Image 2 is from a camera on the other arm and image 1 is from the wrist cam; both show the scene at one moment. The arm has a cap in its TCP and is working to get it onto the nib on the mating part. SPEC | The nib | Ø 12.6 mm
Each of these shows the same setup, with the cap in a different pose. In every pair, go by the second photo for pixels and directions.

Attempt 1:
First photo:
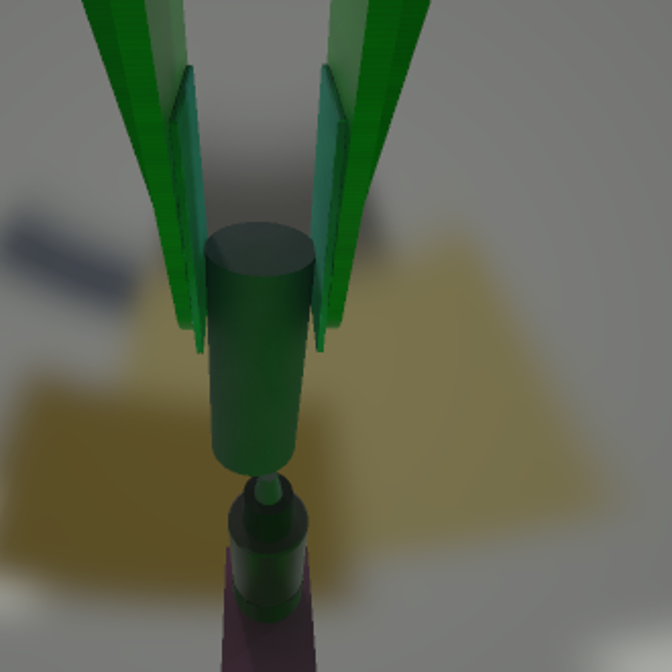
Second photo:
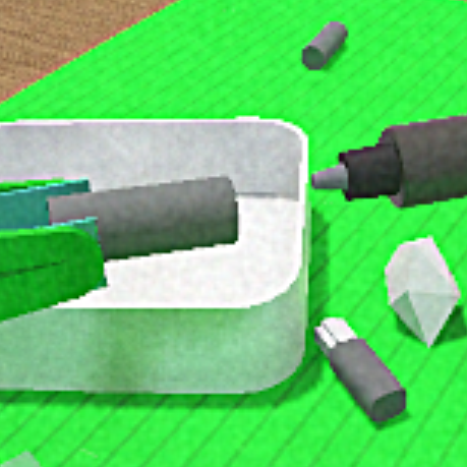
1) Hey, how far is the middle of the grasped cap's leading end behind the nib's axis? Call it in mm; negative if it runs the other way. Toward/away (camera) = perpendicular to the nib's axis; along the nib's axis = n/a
+5.5

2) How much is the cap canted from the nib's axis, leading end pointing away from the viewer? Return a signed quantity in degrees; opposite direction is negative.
+5
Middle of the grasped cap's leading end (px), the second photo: [231, 209]
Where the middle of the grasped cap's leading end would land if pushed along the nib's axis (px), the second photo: [309, 195]
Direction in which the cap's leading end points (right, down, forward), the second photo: [0.89, -0.12, 0.44]

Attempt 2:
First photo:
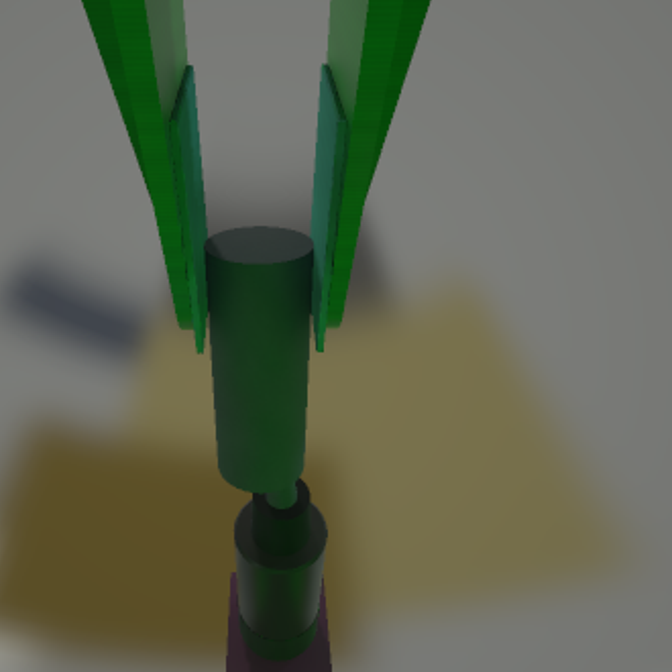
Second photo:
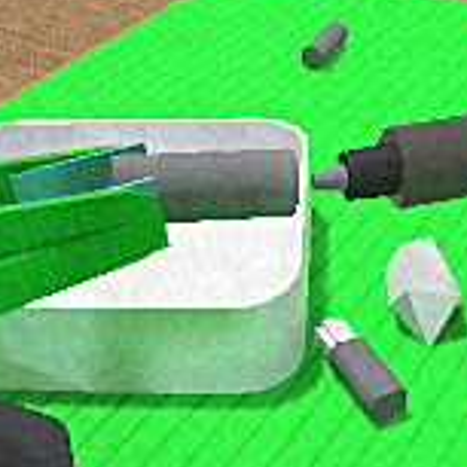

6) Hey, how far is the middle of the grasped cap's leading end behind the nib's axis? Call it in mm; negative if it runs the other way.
+4.1

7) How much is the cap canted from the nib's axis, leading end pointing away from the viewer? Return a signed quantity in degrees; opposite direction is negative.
+4
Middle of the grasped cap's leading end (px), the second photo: [290, 182]
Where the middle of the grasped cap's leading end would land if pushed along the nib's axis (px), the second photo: [308, 179]
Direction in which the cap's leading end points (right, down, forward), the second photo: [0.90, -0.05, 0.43]

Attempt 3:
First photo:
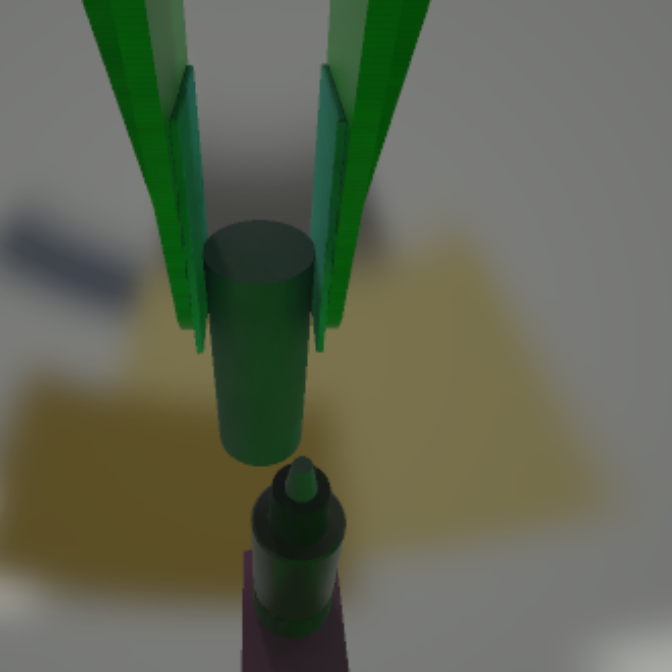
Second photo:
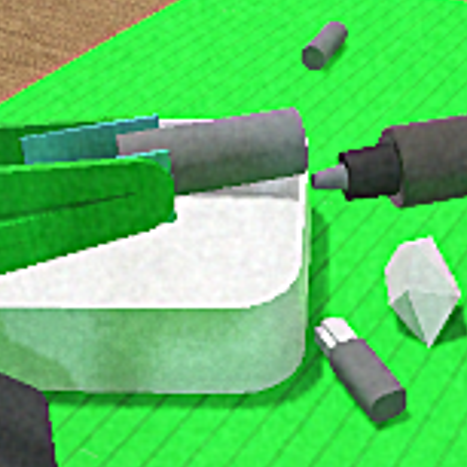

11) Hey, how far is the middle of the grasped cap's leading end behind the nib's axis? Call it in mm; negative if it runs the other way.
+2.9

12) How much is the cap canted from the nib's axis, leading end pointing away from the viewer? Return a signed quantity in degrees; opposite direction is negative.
0
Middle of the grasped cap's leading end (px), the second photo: [299, 140]
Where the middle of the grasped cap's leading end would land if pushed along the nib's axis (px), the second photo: [302, 140]
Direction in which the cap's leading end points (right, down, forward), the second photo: [0.92, -0.17, 0.36]
